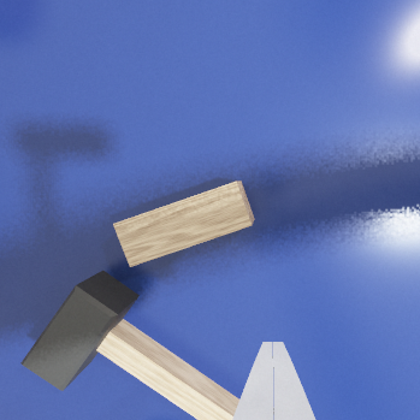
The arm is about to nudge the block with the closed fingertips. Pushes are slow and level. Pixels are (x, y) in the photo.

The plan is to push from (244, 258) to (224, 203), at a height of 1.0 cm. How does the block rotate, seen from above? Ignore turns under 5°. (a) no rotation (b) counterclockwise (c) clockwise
b
